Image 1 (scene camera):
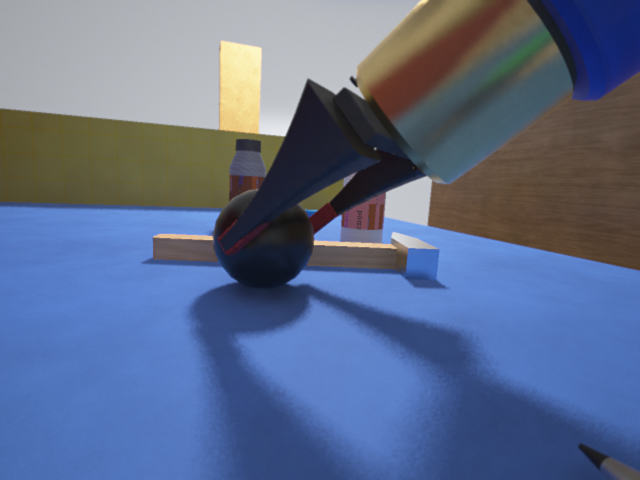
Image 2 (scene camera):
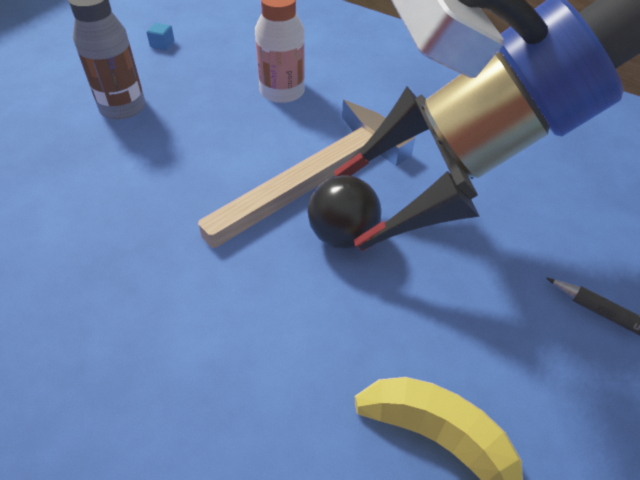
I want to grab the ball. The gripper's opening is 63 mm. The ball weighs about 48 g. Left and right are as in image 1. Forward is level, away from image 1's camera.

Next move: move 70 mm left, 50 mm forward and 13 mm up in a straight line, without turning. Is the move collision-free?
Yes
